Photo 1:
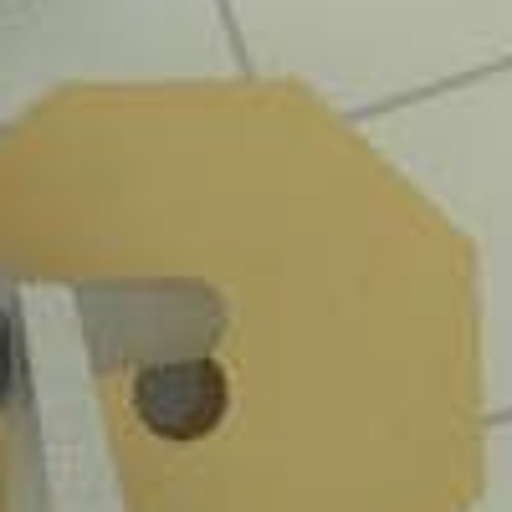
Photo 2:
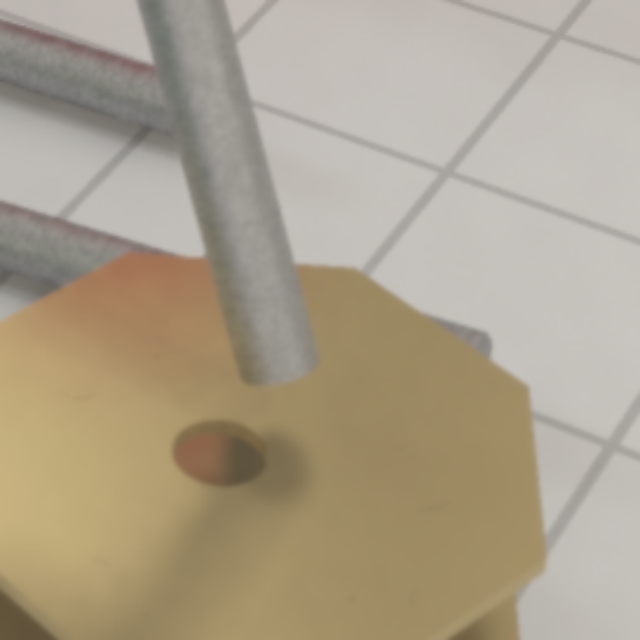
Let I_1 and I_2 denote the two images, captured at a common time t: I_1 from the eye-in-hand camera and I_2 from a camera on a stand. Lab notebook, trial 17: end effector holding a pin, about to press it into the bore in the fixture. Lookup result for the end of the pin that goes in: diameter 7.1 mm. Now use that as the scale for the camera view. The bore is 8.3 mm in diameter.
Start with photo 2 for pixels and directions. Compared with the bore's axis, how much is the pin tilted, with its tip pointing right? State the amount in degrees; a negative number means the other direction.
19

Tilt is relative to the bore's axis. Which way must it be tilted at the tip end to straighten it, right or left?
left

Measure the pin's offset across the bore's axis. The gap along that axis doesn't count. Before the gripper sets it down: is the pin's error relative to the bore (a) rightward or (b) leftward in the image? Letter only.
a

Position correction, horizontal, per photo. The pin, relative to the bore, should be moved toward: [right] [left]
Left

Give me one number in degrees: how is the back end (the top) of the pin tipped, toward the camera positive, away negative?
-19°

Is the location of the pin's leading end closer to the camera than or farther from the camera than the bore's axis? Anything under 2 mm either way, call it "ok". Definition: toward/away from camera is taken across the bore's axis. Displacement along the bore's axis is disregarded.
farther

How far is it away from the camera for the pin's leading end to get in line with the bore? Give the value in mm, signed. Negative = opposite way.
-5.1
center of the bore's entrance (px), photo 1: [180, 394]
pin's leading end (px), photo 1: [186, 318]
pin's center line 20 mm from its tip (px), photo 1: [101, 326]
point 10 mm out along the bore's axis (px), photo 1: [197, 402]
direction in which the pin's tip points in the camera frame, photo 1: [0.46, 0.04, 0.88]
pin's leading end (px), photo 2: [279, 368]
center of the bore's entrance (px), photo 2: [220, 452]
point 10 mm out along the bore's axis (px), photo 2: [227, 365]
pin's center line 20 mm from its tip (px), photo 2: [221, 153]
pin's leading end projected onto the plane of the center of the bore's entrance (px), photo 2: [275, 418]
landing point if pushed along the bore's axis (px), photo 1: [177, 315]
